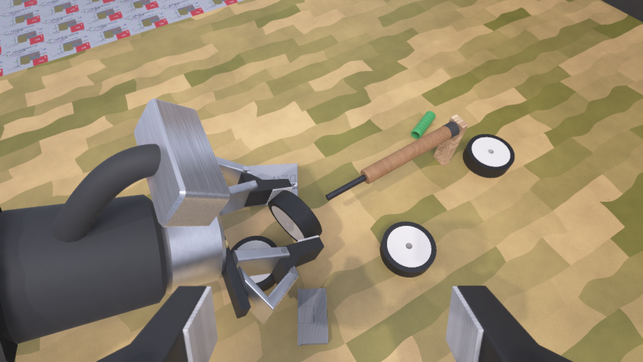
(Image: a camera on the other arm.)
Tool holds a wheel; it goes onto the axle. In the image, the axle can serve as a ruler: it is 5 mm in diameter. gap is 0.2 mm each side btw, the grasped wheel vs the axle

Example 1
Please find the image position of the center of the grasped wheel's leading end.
[301, 212]
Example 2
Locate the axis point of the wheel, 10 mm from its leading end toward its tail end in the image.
[292, 220]
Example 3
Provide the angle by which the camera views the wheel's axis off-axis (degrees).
74°
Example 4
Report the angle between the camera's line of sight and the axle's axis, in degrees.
75°
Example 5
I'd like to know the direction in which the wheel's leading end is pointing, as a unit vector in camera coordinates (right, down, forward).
[0.69, -0.61, 0.38]
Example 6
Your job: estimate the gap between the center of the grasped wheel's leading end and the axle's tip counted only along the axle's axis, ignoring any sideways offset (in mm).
23 mm
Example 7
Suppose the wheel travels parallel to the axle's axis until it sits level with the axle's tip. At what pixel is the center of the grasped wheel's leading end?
[326, 198]
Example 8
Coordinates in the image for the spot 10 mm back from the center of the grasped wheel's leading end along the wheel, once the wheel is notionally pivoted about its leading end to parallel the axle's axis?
[290, 218]
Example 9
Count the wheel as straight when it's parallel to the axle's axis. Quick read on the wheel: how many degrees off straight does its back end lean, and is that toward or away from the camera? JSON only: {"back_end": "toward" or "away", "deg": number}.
{"back_end": "toward", "deg": 7}
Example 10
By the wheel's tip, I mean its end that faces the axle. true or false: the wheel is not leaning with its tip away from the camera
false
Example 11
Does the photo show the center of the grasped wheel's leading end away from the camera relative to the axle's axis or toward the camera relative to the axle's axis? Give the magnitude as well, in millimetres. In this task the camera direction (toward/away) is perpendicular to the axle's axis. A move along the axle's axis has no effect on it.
Unclear from this view: probably between 5 mm toward and 8 mm away. I'd look again from closer, or from another side.
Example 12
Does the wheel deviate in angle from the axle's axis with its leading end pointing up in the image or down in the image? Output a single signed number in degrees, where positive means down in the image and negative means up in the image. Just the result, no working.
-13
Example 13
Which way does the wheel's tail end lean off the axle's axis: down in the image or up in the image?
down
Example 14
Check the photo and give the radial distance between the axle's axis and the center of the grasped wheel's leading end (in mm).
1 mm
